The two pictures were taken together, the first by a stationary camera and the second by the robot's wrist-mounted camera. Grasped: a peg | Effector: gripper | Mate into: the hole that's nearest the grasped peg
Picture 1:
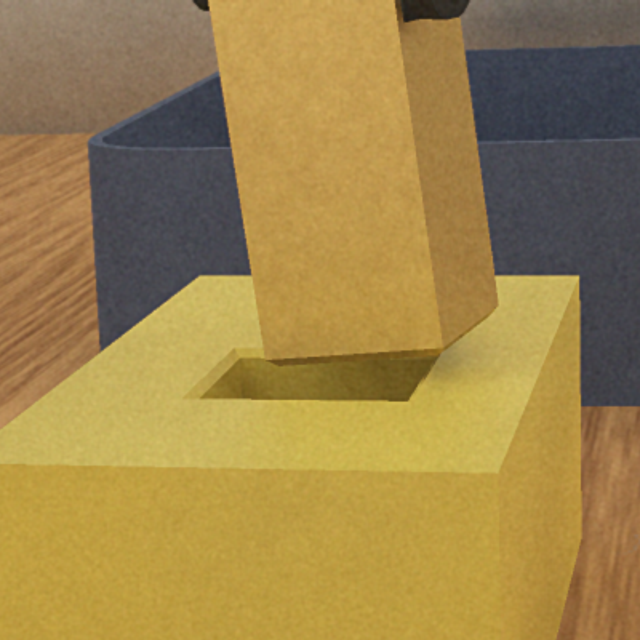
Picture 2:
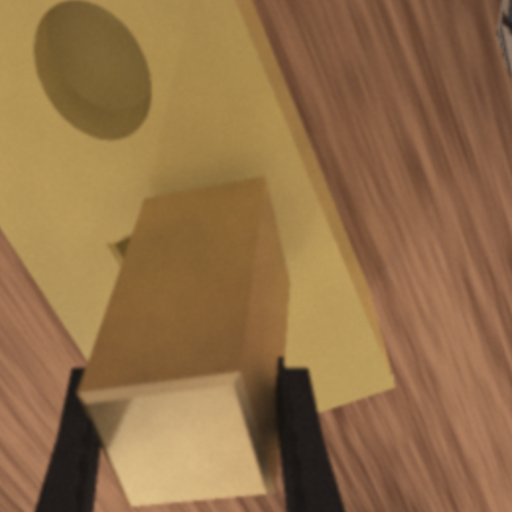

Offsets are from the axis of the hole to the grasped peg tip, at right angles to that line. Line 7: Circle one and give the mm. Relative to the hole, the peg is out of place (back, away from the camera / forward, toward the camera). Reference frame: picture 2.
Forward, toward the camera, 9.0 mm
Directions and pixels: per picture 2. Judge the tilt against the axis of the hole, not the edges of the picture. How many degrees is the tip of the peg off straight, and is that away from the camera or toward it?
3°, toward the camera
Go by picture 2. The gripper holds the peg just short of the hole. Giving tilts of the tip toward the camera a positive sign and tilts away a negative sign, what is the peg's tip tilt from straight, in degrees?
+3°
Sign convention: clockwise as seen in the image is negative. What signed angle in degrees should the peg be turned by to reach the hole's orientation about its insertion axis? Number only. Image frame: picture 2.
10
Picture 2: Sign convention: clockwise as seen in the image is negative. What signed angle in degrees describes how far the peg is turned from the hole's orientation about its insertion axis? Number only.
-10
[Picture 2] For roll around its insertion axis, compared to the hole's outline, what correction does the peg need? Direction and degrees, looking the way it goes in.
Counterclockwise 10°
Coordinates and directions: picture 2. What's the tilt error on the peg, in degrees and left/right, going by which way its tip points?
6° right
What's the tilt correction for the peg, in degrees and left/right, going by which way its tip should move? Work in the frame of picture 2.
6° left
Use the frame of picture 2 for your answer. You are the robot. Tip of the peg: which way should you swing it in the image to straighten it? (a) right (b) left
b
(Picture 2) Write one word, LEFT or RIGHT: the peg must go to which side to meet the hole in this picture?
LEFT
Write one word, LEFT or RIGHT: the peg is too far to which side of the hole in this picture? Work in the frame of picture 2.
RIGHT
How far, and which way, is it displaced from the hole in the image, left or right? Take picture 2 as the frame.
3.7 mm right
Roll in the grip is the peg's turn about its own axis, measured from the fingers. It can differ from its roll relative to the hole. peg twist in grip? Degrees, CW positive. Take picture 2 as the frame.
-15°
